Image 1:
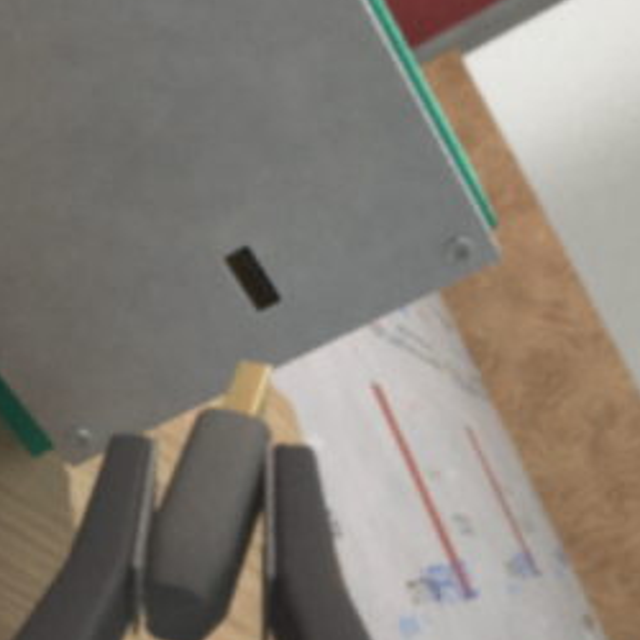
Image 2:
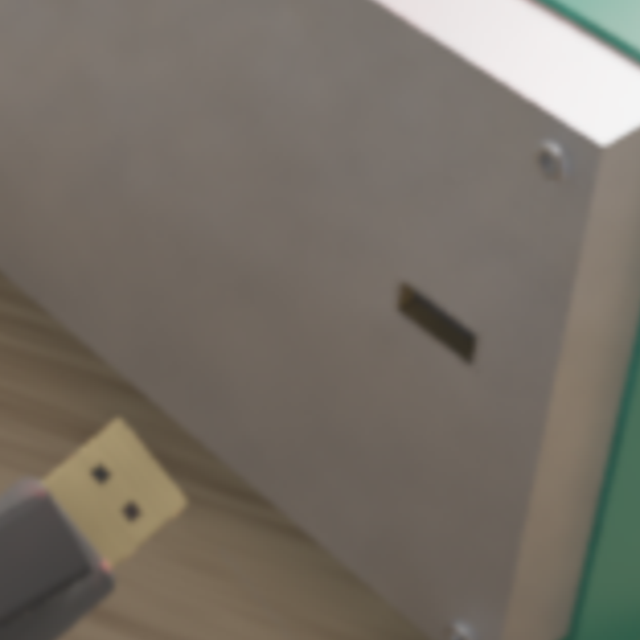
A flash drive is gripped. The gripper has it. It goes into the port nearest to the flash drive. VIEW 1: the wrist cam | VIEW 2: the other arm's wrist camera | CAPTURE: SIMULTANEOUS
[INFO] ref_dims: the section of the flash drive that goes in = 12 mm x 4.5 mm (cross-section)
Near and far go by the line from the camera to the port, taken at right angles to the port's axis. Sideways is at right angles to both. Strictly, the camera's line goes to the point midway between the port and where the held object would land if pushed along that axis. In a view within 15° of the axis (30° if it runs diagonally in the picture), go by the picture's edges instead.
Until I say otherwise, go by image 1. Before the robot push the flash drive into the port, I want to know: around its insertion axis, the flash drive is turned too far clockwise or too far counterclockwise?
Too far clockwise
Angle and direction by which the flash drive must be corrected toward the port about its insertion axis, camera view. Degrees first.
33.1° counterclockwise
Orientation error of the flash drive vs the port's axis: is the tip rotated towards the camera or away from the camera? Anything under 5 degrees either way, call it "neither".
towards
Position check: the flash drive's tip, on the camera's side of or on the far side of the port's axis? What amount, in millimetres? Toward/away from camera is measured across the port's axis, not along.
3 mm to the camera's side
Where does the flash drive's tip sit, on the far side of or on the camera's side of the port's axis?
camera's side
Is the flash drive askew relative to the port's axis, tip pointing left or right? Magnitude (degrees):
13.3 degrees right
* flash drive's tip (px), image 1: (254, 395)
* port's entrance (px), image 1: (252, 279)
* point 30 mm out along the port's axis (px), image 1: (252, 365)
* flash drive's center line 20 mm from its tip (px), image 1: (218, 493)
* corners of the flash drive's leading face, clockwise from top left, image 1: (239, 359), (271, 364), (267, 429), (237, 423)
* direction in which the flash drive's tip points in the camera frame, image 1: [0.30, -0.57, 0.77]
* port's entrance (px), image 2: (436, 322)
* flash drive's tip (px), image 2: (149, 463)
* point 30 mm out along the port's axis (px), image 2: (256, 432)
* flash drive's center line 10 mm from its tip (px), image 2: (82, 520)
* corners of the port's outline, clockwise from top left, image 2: (401, 279), (478, 335), (472, 366), (397, 310)
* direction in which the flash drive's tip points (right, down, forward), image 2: [0.73, -0.56, 0.38]
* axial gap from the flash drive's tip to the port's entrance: 44 mm
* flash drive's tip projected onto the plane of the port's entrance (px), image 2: (422, 299)
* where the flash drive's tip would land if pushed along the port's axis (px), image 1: (254, 262)
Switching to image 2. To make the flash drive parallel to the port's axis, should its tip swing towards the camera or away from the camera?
away
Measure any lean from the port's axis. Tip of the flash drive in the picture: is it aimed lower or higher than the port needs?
higher
